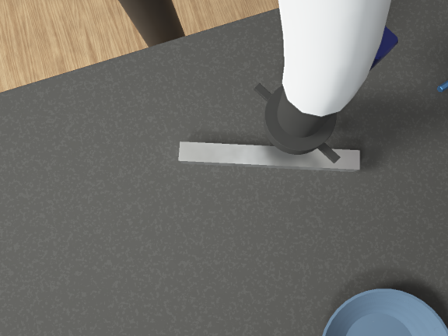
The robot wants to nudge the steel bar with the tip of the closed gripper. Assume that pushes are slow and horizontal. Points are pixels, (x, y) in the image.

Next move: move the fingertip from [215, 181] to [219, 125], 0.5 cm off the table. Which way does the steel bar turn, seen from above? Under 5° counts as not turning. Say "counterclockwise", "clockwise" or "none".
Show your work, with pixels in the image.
In the image, it goes mostly up.
The center of mass is at [268, 157].
The push's line passes left of the center of mass.
Pushing up, left of the center of mass, turns it clockwise.
Answer: clockwise
